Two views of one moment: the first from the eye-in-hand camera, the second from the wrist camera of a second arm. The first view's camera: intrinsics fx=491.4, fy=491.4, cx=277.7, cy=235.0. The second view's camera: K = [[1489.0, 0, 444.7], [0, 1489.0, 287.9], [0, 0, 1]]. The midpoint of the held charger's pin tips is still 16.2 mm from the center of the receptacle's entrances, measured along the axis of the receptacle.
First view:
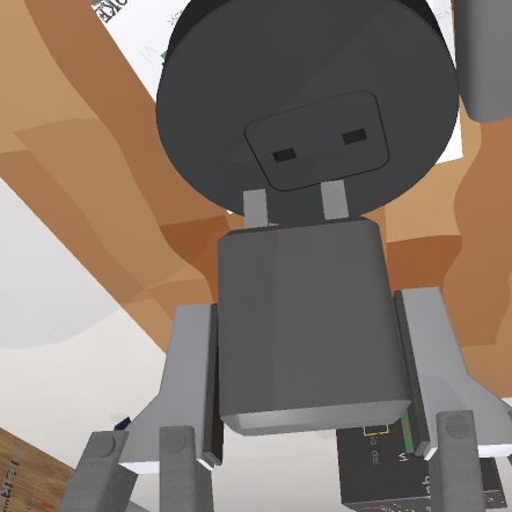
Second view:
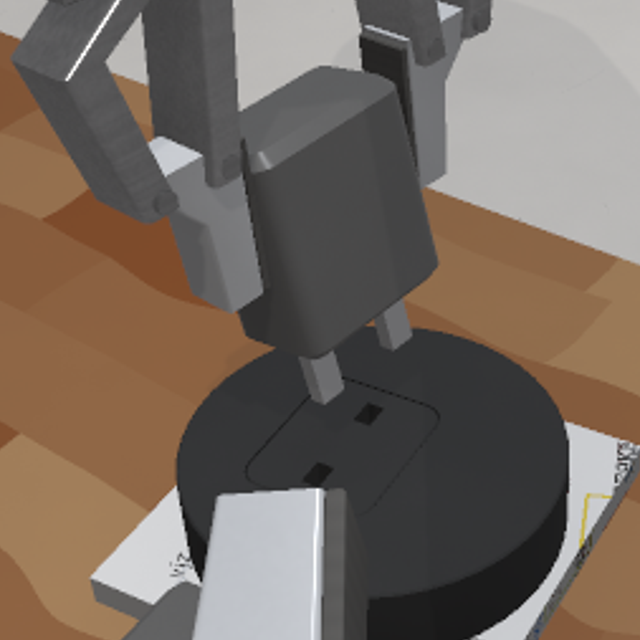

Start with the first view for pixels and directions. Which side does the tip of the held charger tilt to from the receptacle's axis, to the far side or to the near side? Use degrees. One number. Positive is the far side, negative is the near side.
-12

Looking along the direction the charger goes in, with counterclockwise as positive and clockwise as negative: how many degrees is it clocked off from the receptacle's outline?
-13°

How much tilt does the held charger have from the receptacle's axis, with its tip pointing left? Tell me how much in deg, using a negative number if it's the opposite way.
3

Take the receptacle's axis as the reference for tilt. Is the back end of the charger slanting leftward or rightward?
It slants rightward.
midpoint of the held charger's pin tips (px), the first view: [293, 187]
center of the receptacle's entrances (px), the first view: [318, 146]
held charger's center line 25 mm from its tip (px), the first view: [301, 268]
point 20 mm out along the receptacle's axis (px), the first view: [322, 194]
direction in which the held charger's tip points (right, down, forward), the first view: [-0.07, -0.89, 0.45]
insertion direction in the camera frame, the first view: [-0.01, -0.79, 0.62]
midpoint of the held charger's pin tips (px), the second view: [363, 369]
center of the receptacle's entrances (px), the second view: [343, 443]
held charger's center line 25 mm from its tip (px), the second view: [336, 273]
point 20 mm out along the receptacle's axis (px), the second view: [337, 375]
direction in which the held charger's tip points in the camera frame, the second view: [0.21, 0.84, 0.50]
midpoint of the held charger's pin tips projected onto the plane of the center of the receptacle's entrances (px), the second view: [368, 423]
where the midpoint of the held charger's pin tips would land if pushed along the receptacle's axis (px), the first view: [291, 149]
